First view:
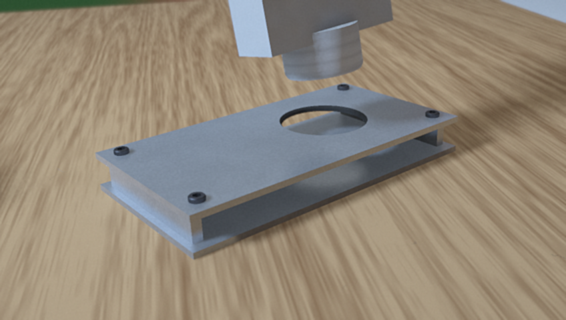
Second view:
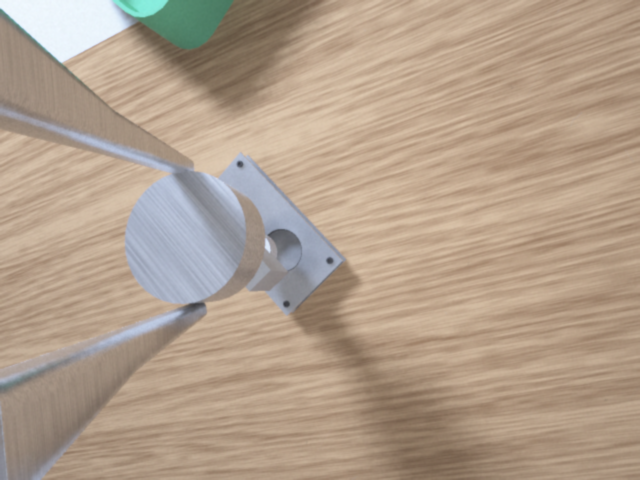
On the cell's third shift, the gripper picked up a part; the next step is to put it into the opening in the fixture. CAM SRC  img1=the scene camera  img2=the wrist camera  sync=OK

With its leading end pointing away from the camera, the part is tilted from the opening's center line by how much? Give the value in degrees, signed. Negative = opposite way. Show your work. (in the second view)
Leading end at [259, 253]
50 mm back along its center line: [219, 244]
If it were straight, that would be at [212, 259]
The difference has a component of 8.6 px closer to the camera
At about 1.87 px/mm, that's 8.6 / 1.87 = 4.6 mm
Its back end leans asin(4.6 / 50) = 5° that way, so its leading end points farther from the camera
Answer: 5
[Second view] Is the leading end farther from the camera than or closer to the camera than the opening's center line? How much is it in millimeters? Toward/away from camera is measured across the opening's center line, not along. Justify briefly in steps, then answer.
The second view: leading end at [259, 253], opening at [281, 250]
The first view: leading end at [324, 71], opening at [323, 119]
Let g be the gap along the axis, d the offset away from the second view's camera, and s the offset downward in the second view
s ≈ -0.1 mm
In the second view it looks 13.1 mm out along the axis: 0.39 g + 0.92 d = 13.1
In the first view it looks 14.0 mm out along the axis: 0.94 g - 0.34 d + 0.03 s = 14.0
Solving: g = 17.4 mm, d = 6.9 mm
Answer: Farther, 6.9 mm
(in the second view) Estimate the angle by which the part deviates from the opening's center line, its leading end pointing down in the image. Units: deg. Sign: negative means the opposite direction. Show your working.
Leading end at [259, 253]
50 mm back along its center line: [219, 244]
If it were straight, that would be at [212, 259]
The difference has a component of 14.3 px up in the image
At about 2.12 px/mm, that's 14.3 / 2.12 = 6.7 mm
Its back end leans asin(6.7 / 50) = 8° that way, so its leading end points down in the image
Answer: 8
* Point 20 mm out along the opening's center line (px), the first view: [322, 56]
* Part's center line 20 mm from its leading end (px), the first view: [313, 1]
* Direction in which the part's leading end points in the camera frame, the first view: [0.17, 0.94, 0.31]
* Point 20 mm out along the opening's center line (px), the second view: [268, 252]
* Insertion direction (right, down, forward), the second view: [0.28, -0.04, 0.96]
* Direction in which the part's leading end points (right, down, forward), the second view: [0.21, 0.11, 0.97]
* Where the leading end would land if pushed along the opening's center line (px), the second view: [271, 251]
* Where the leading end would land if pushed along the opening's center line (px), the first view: [324, 127]
